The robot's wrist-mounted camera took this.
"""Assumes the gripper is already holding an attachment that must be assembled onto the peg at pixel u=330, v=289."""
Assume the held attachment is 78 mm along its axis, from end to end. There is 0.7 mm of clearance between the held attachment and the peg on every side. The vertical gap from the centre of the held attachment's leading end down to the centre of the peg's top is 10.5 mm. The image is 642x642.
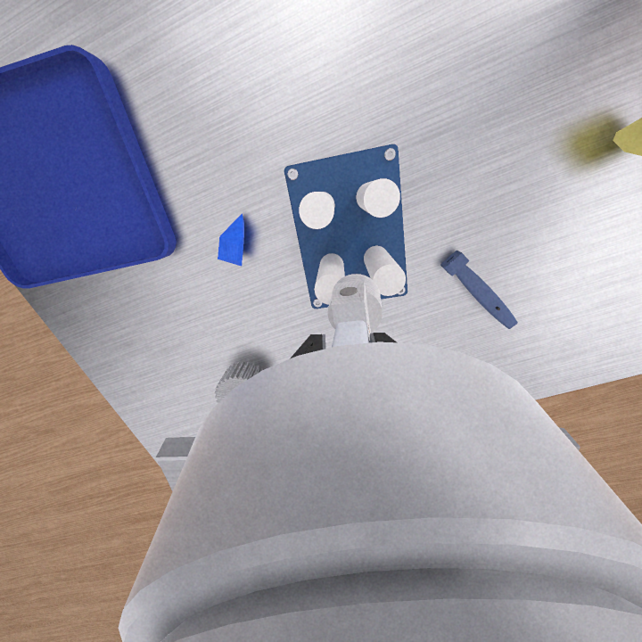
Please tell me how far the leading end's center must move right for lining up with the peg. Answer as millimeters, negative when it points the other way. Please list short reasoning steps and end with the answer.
Leading end at [355, 296], peg at [330, 289]
Gap along the axis ≈ 10.5 mm
Pushed straight on, it lands at [354, 290]
Its miss has a component of 24.1 px right
Scale that way ≈ 1.88 px/mm
Offset = 24.1 / 1.88 = 12.8 mm
So: -12.8
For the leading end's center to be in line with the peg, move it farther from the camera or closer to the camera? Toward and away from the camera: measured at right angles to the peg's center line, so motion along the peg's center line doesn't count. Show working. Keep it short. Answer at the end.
Leading end at [355, 296], peg at [330, 289]
Gap along the axis ≈ 10.5 mm
Pushed straight on, it lands at [354, 290]
Its miss has a component of 2.1 px farther from the camera
Scale that way ≈ 1.79 px/mm
Offset = 2.1 / 1.79 = 1.2 mm
So: Closer
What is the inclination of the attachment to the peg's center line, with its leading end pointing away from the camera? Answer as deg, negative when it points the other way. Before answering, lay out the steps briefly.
Leading end at [355, 296]
30 mm back along its center line: [353, 326]
If it were straight, that would be at [360, 320]
The difference has a component of 6.1 px farther from the camera
At about 2.22 px/mm, that's 6.1 / 2.22 = 2.7 mm
Its back end leans asin(2.7 / 30) = 5° that way, so its leading end points closer to the camera
So: -5
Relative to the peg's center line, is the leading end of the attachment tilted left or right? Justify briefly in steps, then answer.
Leading end at [355, 296]
30 mm back along its center line: [353, 326]
If it were straight, that would be at [360, 320]
The difference has a component of 6.2 px left
At about 2.45 px/mm, that's 6.2 / 2.45 = 2.5 mm
Its back end leans asin(2.5 / 30) = 5° that way, so its leading end points right
So: Right
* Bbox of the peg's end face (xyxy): [314, 274, 346, 304]
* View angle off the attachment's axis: 24°
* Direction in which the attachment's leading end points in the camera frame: [0.12, -0.49, 0.87]
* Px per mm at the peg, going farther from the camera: 1.8
